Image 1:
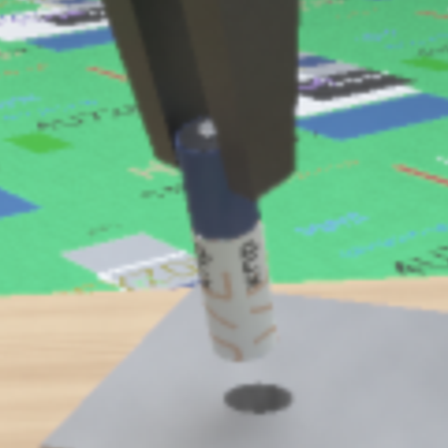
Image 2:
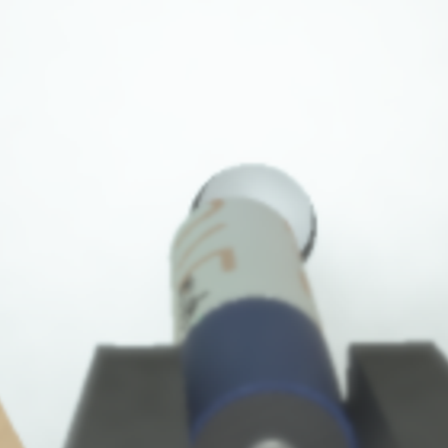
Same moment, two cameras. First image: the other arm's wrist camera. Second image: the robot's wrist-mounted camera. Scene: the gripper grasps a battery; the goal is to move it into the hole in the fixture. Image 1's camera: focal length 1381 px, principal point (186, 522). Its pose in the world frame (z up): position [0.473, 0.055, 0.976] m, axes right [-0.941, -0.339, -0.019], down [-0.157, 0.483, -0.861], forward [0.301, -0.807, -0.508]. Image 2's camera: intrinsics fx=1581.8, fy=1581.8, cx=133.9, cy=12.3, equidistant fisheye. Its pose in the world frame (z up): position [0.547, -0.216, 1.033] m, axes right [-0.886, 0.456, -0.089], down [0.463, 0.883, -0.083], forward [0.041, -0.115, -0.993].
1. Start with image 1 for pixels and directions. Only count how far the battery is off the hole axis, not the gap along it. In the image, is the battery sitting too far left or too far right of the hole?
Left
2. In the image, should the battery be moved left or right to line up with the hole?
Right
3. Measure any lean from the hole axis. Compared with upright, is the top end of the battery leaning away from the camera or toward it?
toward
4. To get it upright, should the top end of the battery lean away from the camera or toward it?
away
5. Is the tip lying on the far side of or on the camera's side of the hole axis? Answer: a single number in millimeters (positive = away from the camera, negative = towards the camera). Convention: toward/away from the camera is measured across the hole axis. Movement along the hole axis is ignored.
-0.6
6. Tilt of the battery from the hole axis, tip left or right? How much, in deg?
7.3° right
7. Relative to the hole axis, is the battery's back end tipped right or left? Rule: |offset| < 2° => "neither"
Left
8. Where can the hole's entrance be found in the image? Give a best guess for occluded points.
(258, 398)
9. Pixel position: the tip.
(244, 342)
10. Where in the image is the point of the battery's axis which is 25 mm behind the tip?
(229, 244)
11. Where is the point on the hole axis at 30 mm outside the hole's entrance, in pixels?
(259, 267)
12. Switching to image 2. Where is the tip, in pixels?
(233, 257)
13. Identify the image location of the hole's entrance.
(251, 227)
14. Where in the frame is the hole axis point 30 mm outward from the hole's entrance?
(247, 243)
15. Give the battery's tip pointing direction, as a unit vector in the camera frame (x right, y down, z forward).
[0.00, -0.19, 0.98]
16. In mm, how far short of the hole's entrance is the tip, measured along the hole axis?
13.5 mm
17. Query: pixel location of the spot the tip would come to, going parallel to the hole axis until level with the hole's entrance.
(236, 249)
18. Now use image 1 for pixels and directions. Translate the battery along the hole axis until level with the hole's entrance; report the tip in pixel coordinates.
(244, 399)
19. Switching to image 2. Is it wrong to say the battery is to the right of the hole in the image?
Yes
